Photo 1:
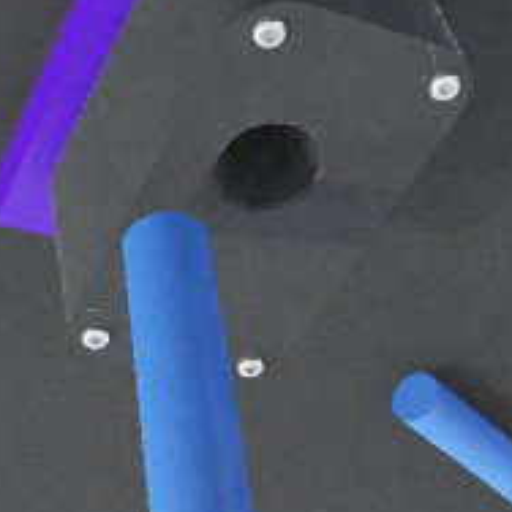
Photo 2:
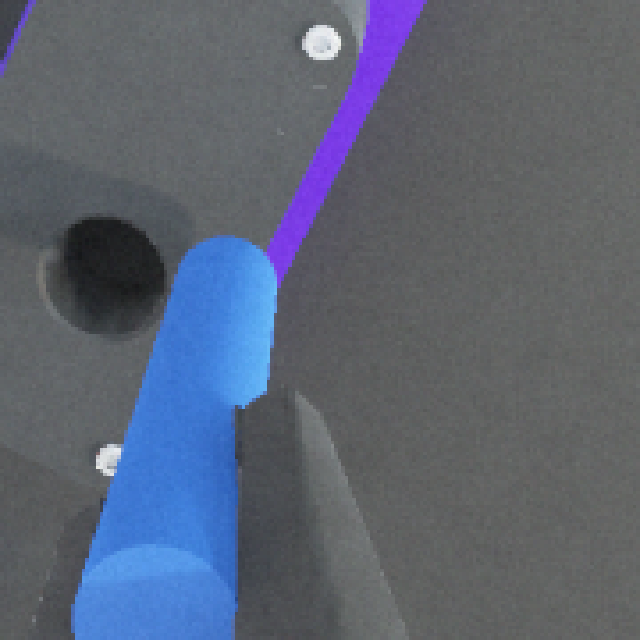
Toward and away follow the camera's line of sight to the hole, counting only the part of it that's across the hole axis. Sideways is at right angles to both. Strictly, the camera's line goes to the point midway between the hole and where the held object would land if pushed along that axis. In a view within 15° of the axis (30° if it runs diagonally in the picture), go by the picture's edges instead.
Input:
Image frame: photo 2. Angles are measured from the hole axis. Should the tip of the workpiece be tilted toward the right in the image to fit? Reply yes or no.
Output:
yes
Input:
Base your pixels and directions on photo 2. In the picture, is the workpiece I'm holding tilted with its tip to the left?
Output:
Yes
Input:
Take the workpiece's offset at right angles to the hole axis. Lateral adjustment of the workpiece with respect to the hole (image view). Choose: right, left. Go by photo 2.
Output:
Left
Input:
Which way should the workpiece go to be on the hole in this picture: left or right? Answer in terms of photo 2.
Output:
left
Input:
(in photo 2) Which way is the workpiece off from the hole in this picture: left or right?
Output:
right
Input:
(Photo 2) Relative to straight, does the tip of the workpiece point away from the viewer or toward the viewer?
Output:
away
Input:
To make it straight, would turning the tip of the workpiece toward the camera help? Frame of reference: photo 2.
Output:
Yes
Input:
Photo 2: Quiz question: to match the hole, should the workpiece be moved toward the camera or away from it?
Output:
Away from it
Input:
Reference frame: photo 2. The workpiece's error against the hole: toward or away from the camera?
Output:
Toward
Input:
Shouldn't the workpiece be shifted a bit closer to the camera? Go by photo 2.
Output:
No
